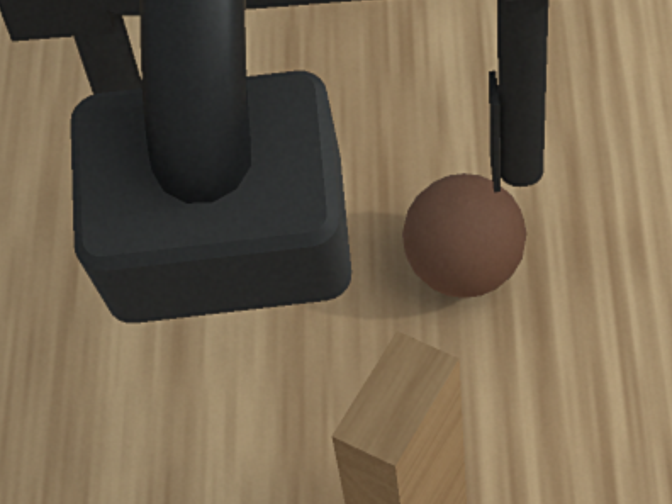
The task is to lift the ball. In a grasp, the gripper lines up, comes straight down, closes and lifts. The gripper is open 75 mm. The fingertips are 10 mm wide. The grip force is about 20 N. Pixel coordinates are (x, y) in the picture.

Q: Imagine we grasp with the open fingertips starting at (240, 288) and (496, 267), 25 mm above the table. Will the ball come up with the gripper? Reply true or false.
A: false
